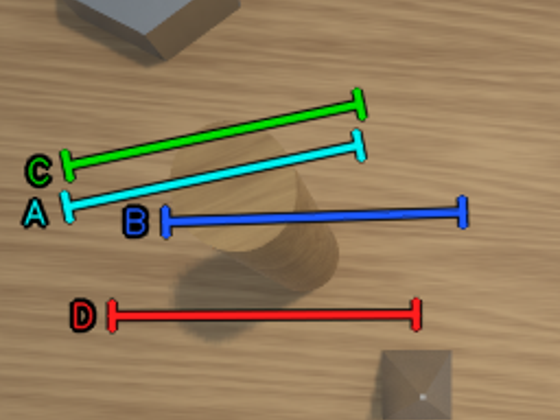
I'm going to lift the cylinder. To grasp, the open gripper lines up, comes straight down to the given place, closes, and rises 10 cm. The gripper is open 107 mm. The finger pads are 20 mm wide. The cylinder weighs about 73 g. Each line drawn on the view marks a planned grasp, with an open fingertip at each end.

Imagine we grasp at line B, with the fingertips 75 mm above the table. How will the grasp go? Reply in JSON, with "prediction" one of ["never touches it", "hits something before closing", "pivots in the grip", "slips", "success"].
{"prediction": "success"}
